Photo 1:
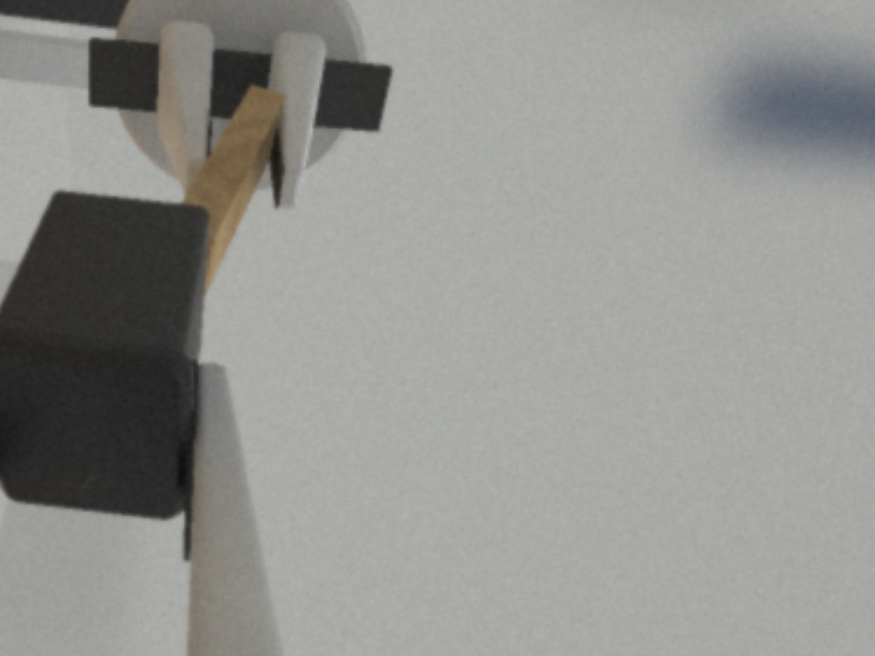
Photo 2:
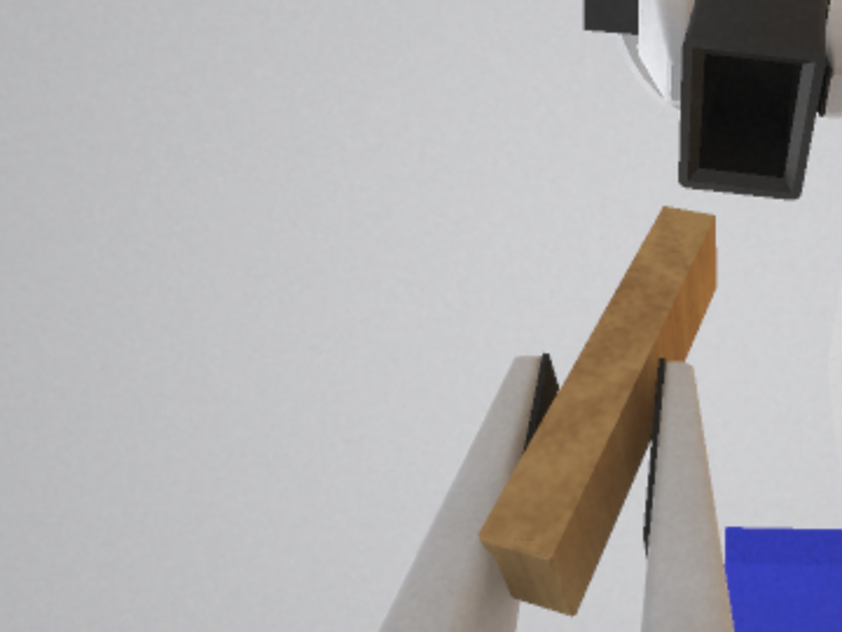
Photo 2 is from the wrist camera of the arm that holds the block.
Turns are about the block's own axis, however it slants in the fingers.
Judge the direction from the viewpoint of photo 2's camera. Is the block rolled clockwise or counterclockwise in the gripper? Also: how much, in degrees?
counterclockwise, 3°
